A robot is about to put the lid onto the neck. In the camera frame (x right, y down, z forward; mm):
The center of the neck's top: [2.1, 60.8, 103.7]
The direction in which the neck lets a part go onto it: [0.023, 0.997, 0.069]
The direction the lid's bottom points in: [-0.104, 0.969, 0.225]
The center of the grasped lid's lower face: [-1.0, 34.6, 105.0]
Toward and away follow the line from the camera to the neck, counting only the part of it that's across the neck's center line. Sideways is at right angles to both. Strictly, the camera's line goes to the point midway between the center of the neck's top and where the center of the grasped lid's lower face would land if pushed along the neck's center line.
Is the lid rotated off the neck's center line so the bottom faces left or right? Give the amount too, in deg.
left, 7 degrees

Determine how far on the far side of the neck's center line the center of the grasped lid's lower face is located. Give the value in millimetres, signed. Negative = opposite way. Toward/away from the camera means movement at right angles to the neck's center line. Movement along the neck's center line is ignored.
+3.2

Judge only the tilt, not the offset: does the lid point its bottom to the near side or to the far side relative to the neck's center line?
far side

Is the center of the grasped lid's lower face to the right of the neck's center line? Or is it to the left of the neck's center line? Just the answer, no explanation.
left
